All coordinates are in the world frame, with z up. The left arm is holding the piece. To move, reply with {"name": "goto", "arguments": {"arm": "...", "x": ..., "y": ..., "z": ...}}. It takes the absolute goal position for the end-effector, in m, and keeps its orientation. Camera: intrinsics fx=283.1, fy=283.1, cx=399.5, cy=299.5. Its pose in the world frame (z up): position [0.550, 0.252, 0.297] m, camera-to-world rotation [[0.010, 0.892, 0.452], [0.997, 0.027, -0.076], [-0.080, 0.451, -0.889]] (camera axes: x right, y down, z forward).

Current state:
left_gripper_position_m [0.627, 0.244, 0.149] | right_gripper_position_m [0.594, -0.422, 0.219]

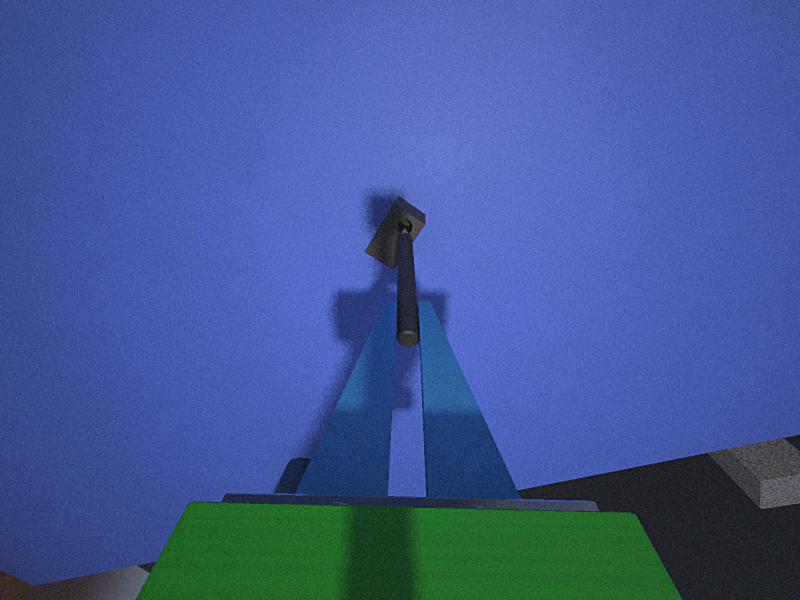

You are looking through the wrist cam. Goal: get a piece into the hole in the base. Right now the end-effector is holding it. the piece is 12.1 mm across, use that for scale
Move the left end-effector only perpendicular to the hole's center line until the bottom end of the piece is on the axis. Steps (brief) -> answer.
Now at [0.627, 0.244, 0.149]
Move by [-0.001, 0.000, 0.000]
x: 0.627 - 0.001 = 0.626
y: 0.244 + 0.000 = 0.244
z: 0.149 + 0.000 = 0.149
Final answer: {"name": "goto", "arguments": {"arm": "left", "x": 0.626, "y": 0.244, "z": 0.149}}
